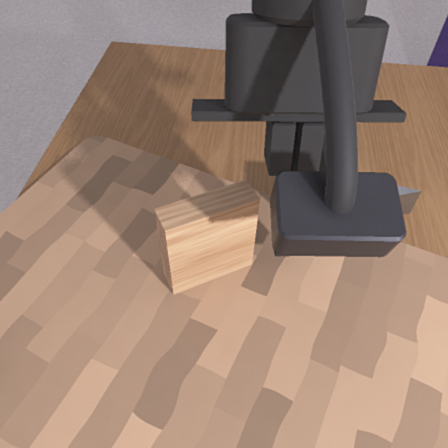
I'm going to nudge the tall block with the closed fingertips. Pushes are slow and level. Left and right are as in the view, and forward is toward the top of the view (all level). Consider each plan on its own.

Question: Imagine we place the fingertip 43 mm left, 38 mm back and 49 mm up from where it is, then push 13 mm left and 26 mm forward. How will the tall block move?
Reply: It starts to tip over.

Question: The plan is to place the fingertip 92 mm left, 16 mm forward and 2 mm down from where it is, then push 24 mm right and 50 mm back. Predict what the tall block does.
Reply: It slides, and turns counterclockwise by about 45° (seen from above).

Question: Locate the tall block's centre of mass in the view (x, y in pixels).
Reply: (208, 239)
